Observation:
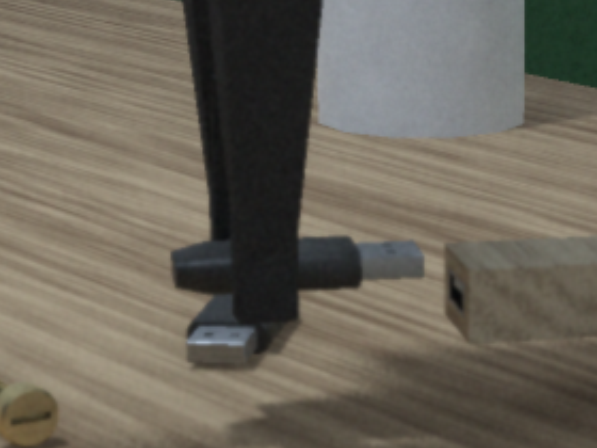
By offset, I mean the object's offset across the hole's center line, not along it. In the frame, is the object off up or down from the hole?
up
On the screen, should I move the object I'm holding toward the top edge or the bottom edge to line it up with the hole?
bottom
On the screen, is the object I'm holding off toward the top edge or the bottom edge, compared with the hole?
top
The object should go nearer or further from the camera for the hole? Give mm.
Nearer, 3 mm.
